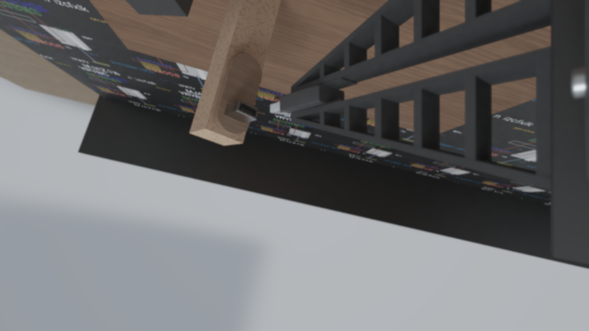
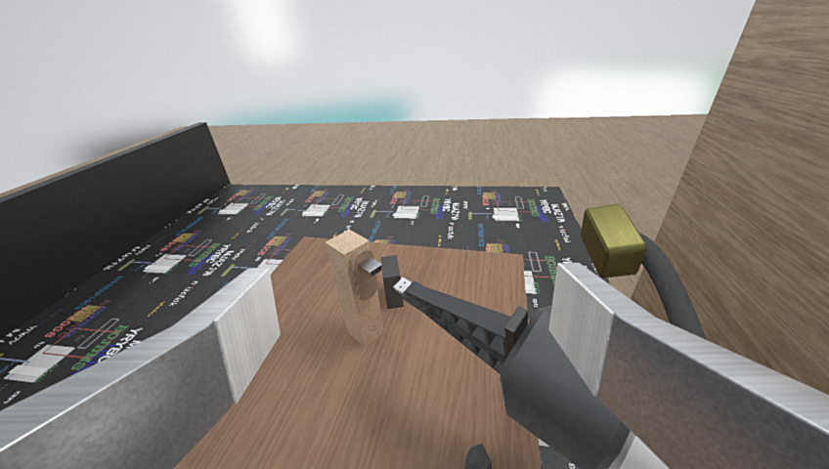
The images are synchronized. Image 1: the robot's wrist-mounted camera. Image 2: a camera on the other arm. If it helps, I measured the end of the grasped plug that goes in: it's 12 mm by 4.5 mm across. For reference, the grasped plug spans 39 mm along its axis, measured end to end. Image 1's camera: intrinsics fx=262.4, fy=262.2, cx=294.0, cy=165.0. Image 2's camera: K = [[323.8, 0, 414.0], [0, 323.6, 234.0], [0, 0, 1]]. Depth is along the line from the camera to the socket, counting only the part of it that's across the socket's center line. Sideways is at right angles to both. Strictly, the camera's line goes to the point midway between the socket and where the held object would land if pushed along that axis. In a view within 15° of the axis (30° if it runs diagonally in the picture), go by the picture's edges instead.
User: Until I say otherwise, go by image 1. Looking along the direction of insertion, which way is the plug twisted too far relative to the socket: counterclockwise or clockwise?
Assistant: counterclockwise

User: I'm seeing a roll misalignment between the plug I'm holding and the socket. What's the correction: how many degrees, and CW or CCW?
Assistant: 16° CW

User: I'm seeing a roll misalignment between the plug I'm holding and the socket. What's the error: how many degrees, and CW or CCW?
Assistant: 16° CCW

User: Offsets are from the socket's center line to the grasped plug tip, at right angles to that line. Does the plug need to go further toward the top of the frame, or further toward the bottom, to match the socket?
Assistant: Further toward the top

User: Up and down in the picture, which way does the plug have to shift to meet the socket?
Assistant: Up

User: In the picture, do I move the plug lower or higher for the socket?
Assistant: Move it higher in the picture.
